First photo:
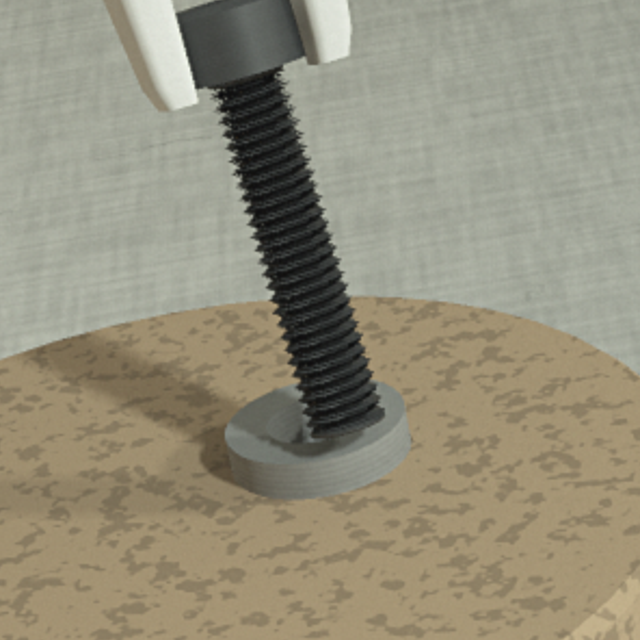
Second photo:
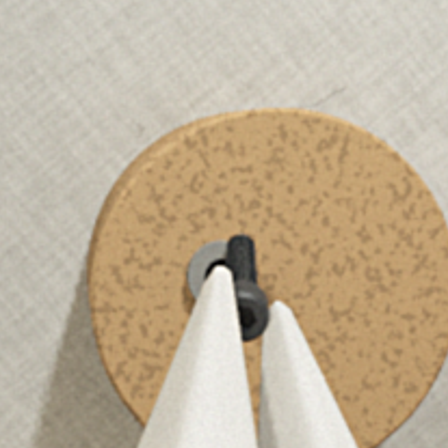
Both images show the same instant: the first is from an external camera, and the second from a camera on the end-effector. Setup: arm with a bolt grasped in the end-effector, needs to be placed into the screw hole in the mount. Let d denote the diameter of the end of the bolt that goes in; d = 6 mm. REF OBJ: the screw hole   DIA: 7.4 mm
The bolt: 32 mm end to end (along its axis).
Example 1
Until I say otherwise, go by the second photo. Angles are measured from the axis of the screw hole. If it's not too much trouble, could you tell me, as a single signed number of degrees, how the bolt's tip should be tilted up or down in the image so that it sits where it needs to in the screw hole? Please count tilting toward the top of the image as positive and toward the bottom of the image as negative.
-15°
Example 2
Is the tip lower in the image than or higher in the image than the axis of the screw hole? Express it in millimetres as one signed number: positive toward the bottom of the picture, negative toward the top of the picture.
-6
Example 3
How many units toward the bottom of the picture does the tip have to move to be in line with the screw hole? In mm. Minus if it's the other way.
6
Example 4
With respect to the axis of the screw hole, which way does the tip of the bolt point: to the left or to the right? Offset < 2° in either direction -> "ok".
Right
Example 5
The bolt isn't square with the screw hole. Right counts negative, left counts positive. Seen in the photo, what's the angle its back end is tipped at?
9°
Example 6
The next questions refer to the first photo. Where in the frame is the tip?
[348, 427]
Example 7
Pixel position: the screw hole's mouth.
[314, 419]
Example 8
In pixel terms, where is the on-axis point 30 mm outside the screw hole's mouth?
[241, 50]
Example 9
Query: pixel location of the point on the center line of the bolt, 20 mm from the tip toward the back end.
[271, 166]
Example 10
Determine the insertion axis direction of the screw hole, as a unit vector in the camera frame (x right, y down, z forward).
[0.18, 0.89, 0.41]
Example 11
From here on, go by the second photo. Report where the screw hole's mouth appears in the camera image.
[223, 276]
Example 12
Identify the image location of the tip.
[240, 247]
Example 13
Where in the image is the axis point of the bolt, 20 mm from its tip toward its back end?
[241, 288]
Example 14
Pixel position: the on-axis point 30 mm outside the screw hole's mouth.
[249, 301]
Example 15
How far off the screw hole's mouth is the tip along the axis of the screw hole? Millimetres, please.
2 mm
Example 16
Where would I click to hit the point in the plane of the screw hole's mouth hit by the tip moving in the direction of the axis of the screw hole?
[239, 245]
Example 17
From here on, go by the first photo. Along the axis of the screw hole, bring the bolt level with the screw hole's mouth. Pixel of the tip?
[353, 451]
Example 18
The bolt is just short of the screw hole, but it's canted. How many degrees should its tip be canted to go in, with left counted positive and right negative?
+5°
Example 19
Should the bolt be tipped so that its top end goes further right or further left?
right
